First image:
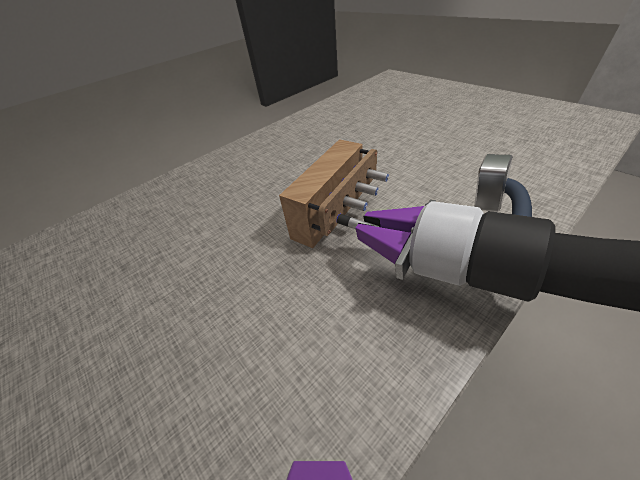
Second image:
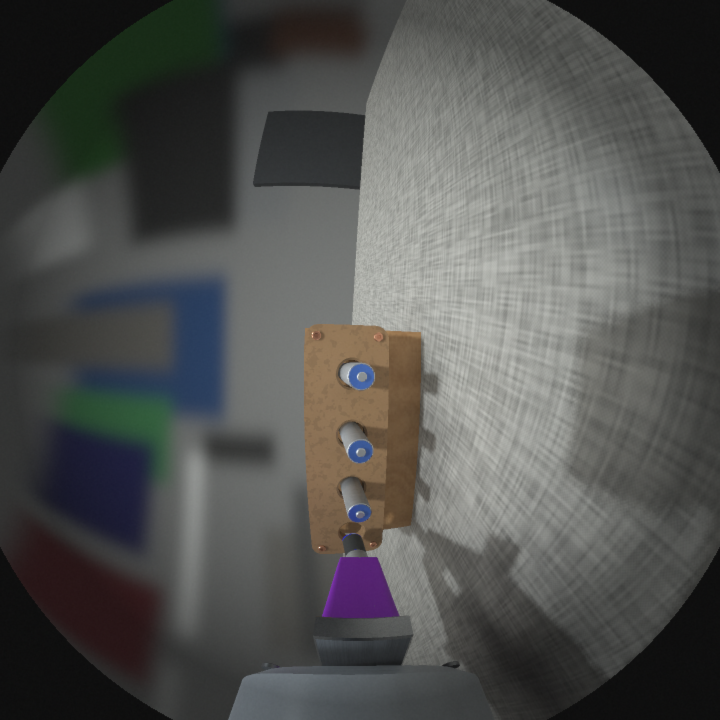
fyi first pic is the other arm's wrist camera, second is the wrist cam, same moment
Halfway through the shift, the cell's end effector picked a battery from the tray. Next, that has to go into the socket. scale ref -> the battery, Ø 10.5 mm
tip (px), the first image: [338, 218]
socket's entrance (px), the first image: [332, 216]
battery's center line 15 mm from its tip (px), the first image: [351, 222]
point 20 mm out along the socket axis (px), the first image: [349, 222]
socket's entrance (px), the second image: [351, 532]
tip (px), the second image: [352, 540]
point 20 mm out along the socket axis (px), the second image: [357, 555]
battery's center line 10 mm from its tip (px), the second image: [355, 551]
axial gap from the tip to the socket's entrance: 7.2 mm
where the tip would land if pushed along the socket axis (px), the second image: [350, 532]
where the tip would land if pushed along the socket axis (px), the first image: [332, 216]
